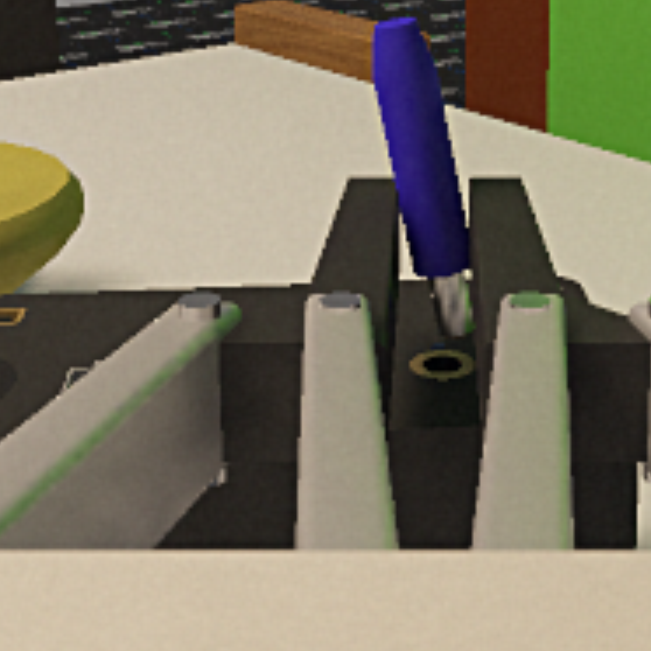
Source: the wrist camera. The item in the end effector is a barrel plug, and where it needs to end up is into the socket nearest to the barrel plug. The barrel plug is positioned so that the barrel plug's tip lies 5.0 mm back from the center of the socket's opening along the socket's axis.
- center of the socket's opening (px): (442, 364)
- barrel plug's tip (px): (457, 333)
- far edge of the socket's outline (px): (442, 355)
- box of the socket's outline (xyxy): [422, 355, 462, 373]
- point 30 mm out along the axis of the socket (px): (442, 174)
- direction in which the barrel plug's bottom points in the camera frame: [0.19, 0.95, 0.23]
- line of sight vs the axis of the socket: 64°
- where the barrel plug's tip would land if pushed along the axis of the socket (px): (457, 364)

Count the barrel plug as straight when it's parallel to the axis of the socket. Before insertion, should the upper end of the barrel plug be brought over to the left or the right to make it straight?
right

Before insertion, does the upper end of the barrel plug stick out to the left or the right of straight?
left

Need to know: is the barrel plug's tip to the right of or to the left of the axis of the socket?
right

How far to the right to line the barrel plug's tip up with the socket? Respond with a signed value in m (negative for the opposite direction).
-0.0023
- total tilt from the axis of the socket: 11°
